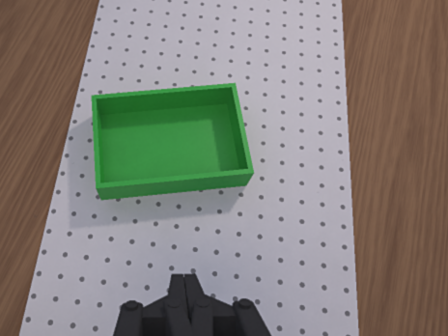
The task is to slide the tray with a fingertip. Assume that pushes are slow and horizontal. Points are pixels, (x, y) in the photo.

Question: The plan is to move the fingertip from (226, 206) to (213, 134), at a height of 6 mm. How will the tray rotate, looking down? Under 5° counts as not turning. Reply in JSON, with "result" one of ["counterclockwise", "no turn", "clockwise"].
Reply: {"result": "counterclockwise"}
